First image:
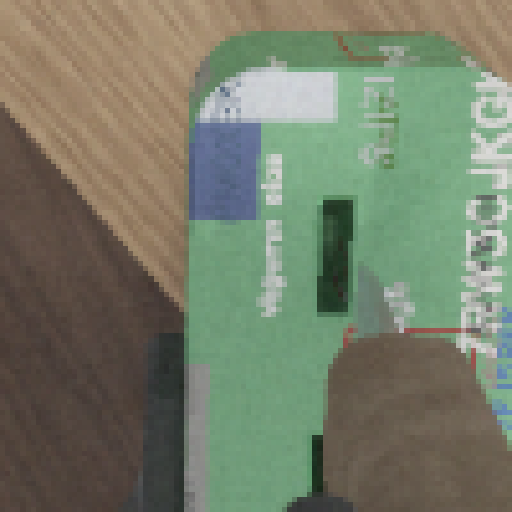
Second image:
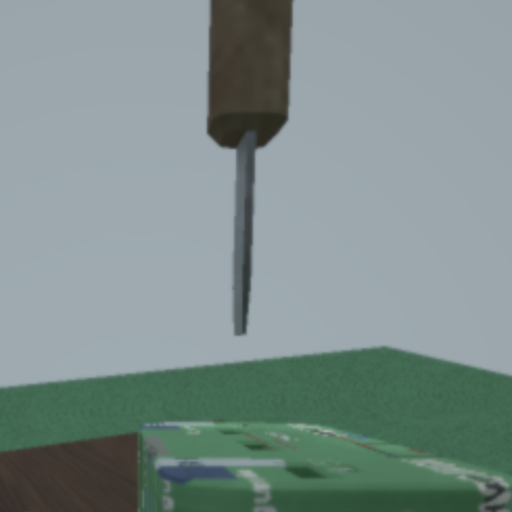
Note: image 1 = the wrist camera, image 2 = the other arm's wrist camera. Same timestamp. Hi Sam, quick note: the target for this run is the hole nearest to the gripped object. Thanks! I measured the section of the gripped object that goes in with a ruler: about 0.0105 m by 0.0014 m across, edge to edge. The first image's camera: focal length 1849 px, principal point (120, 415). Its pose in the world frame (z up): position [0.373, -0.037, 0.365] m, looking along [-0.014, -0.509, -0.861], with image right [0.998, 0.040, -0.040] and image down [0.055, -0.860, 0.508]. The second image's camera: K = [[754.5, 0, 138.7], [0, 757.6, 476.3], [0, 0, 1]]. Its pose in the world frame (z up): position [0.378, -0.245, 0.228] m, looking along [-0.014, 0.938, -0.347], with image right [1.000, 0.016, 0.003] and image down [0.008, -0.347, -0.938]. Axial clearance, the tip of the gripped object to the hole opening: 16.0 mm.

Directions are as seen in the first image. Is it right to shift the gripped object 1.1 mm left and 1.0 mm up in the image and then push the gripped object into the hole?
Not yet. Tilt the gripped object's back end 2.0° up in the image, pivoting on its leading end. Then make that move, and slide it straight in.
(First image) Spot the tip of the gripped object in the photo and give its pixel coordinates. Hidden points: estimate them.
(359, 306)
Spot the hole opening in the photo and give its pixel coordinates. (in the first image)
(335, 258)
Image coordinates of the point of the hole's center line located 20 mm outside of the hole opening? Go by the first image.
(352, 307)
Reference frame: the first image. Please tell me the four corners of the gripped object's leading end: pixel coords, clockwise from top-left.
(358, 263), (365, 263), (361, 348), (354, 348)
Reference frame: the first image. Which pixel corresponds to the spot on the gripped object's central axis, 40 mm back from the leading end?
(408, 458)
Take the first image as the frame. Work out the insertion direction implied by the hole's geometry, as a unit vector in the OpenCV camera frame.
[0.03, -0.31, 0.95]
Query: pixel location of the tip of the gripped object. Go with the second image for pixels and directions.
(239, 335)
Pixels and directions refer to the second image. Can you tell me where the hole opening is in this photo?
(230, 430)
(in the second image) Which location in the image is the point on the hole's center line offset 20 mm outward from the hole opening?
(233, 311)
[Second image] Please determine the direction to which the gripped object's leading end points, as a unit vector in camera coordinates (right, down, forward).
[-0.01, 0.99, 0.17]
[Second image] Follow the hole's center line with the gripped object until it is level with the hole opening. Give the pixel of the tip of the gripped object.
(237, 431)
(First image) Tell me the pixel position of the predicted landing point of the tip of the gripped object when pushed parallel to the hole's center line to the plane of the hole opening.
(345, 267)
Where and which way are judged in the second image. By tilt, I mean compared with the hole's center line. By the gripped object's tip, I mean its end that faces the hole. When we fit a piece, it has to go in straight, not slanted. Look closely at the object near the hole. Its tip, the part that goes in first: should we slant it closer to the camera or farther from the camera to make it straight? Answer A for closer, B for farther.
A
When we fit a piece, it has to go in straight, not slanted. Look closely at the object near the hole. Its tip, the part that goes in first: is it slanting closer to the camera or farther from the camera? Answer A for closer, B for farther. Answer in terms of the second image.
B
